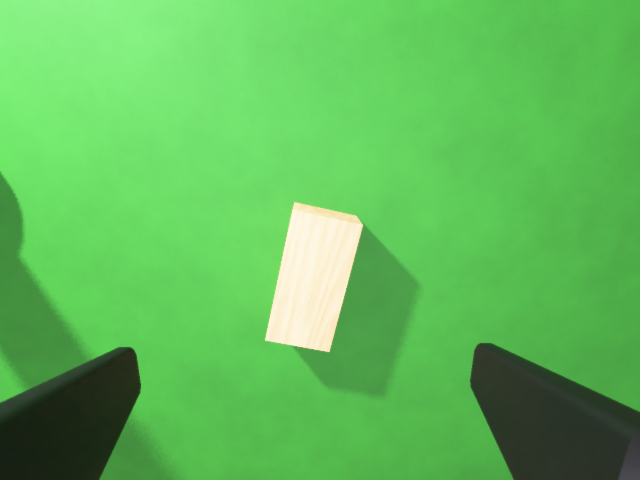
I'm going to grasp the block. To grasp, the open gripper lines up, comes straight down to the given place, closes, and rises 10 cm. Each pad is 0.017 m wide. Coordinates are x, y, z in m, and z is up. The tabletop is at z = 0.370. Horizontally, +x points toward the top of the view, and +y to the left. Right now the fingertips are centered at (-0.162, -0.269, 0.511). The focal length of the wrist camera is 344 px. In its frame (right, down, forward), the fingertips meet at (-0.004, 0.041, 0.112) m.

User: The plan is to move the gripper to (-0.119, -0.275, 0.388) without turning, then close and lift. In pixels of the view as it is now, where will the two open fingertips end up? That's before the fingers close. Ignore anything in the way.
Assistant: (231, 188) and (400, 189)

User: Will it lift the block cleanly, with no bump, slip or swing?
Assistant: No

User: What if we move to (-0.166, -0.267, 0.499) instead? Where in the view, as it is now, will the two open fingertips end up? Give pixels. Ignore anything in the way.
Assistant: (150, 359) and (450, 355)

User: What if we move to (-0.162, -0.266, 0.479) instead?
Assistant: (166, 321) and (427, 318)
